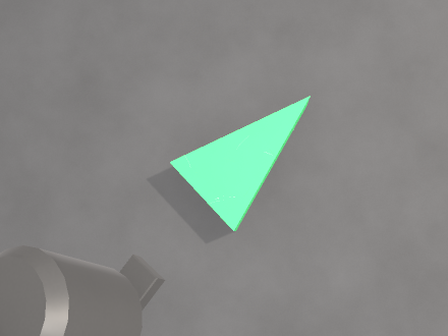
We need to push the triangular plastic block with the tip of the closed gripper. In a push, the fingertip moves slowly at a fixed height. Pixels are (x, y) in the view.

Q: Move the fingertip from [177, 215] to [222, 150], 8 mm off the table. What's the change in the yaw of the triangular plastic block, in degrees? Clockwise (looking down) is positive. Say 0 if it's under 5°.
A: 36
